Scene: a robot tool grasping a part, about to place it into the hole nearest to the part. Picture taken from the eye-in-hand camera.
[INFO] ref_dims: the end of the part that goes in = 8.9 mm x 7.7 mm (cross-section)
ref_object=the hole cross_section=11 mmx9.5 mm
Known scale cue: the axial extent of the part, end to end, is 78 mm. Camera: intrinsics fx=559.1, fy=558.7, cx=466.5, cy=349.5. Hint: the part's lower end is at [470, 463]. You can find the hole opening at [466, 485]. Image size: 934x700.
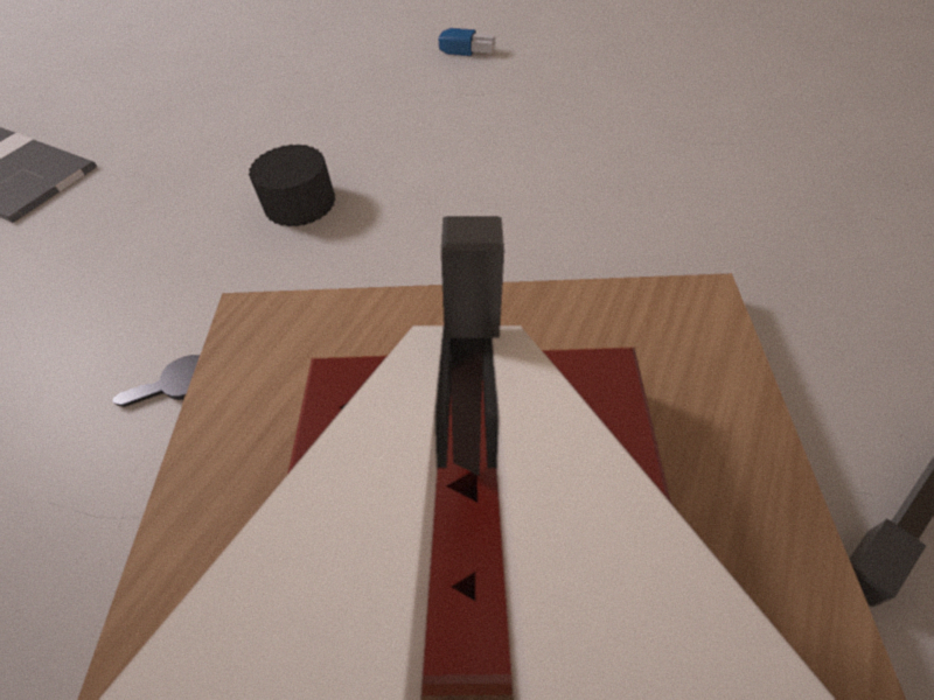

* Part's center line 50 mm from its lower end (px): [471, 336]
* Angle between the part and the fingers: 72 degrees
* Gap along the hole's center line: 4 mm
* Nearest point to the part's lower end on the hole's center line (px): [466, 479]
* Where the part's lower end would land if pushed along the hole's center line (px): [471, 469]

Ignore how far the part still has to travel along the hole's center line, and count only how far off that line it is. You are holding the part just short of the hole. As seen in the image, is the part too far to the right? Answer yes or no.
Yes

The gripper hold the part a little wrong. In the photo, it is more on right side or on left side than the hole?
Right side

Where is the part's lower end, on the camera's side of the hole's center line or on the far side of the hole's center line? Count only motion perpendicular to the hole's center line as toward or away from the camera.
Far side

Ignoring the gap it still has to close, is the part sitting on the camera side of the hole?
No

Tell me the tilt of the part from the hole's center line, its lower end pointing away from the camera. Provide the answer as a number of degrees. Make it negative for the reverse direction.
-8

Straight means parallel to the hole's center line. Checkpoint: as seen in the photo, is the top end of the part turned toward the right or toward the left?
right
